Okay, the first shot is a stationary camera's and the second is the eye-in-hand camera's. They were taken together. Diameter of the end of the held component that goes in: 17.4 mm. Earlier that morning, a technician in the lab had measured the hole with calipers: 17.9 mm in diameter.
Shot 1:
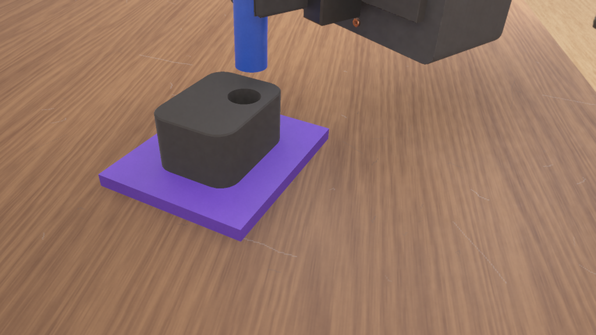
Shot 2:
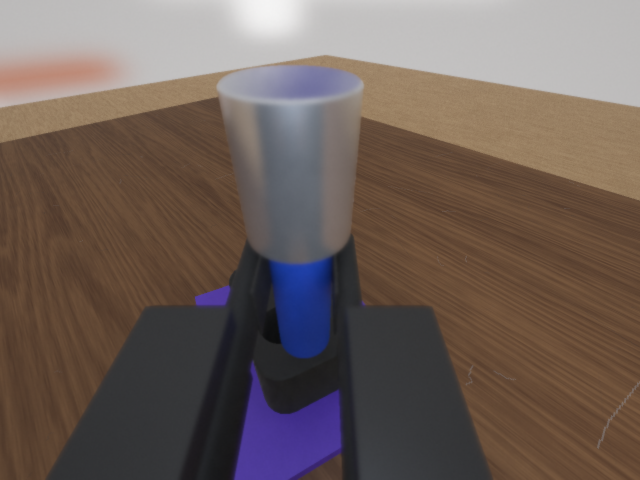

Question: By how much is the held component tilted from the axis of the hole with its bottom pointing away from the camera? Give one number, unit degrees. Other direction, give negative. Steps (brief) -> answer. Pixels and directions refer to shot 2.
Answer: Bottom at (305, 334)
50 mm back along its center line: (299, 224)
If it were straight, that would be at (297, 223)
The difference has a component of 1.4 px nearer to the camera
At about 2.44 px/mm, that's 1.4 / 2.44 = 0.6 mm
Its top leans asin(0.6 / 50) = 1° that way, so its bottom points further from the camera
So: 1
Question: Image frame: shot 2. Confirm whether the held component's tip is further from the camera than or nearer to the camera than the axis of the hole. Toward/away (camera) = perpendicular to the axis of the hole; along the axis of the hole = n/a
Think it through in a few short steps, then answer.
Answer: Shot 2: bottom at (305, 334), hole at (281, 323)
Shot 1: bottom at (251, 65), hole at (244, 96)
Let g be the gap along the axis, d the offset away from shot 2's camera, and s the offset to the right in shot 2
s ≈ 8.4 mm
In shot 2 it looks -5.3 mm out along the axis: 0.57 g + 0.82 d - 0.05 s = -5.3
In shot 1 it looks 16.3 mm out along the axis: 0.89 g - 0.31 d + 0.35 s = 16.3
Solving: g = 10.4 mm, d = -13.2 mm
So: nearer
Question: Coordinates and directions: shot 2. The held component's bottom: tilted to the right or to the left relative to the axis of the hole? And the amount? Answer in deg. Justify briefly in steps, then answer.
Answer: Bottom at (305, 334)
50 mm back along its center line: (299, 224)
If it were straight, that would be at (297, 223)
The difference has a component of 1.5 px to the right
At about 4.01 px/mm, that's 1.5 / 4.01 = 0.4 mm
Its top leans asin(0.4 / 50) = 0° that way
So: 0°
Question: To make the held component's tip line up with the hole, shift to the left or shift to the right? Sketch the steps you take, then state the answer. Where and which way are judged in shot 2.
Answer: Bottom at (305, 334), hole at (281, 323)
Gap along the axis ≈ 10.5 mm
Pushed straight in, it lands at (306, 350)
Its miss has a component of 21.6 px to the right
Scale that way ≈ 2.56 px/mm
Offset = 21.6 / 2.56 = 8.4 mm
So: left
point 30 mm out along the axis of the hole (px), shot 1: (242, 41)
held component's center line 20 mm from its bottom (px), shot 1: (250, 29)
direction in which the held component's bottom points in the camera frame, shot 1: [-0.04, 0.82, 0.58]
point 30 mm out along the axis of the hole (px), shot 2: (273, 273)
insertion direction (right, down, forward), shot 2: [0.00, 0.78, 0.63]
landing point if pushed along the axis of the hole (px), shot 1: (251, 83)
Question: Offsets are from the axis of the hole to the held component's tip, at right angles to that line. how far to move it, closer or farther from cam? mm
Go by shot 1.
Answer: closer, 15.1 mm
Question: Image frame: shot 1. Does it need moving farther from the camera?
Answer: No.
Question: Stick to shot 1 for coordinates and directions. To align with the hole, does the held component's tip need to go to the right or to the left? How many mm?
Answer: 4.1 mm left
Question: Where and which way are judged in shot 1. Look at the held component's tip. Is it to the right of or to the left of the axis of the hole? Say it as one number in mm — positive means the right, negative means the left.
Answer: 4.1
